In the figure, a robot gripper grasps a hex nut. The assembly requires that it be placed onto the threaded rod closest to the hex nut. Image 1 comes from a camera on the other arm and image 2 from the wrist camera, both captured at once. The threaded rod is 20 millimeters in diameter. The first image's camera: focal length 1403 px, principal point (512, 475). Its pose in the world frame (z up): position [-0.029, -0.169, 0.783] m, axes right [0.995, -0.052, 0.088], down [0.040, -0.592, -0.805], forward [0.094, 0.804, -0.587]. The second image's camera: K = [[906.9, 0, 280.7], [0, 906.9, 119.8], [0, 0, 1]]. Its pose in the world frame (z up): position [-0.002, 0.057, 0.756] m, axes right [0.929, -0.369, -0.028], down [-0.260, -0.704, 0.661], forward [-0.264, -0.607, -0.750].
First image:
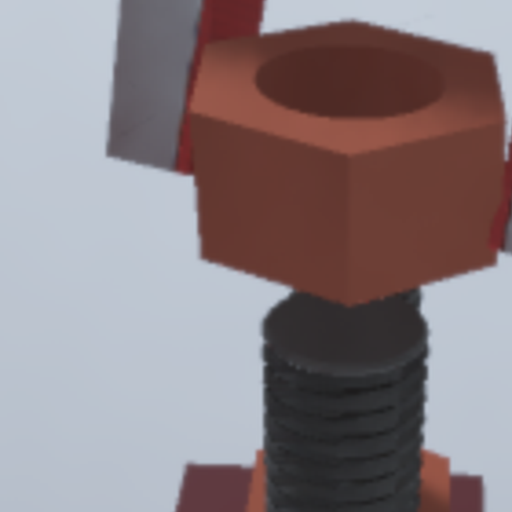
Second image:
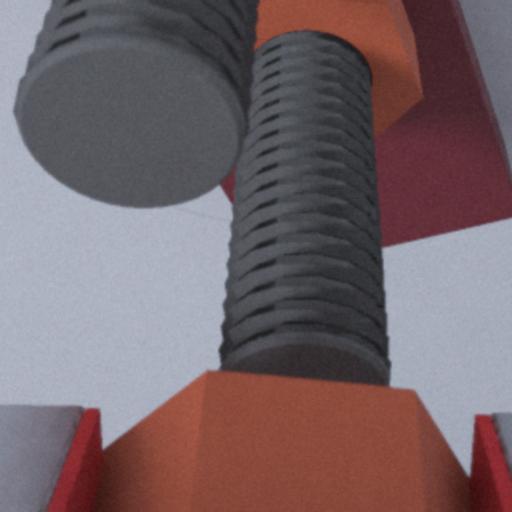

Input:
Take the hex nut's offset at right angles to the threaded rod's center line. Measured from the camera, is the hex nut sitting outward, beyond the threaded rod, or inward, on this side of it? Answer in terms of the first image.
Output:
Outward
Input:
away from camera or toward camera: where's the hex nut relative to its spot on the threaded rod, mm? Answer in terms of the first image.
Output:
away from camera, 4.2 mm
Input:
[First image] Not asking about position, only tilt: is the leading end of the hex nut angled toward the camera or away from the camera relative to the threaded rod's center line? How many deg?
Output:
1 degree away
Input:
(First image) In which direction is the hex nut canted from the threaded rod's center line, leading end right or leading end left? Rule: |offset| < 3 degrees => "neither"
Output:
neither
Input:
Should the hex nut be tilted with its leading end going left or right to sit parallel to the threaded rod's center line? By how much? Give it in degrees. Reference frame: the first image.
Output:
1 degree left
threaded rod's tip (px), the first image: (346, 323)
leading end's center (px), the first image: (351, 224)
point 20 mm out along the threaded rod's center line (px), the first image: (349, 161)
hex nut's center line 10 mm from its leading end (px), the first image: (351, 141)
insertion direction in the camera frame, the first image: [-0.09, 0.80, 0.59]
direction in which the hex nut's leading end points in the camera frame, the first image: [-0.07, 0.79, 0.61]
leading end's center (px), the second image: (289, 462)
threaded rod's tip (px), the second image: (304, 391)
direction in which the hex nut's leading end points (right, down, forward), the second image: [0.04, -0.68, 0.73]
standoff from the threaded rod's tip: 1.05 cm
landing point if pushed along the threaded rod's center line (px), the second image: (291, 371)
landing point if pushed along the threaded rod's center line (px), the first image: (349, 305)
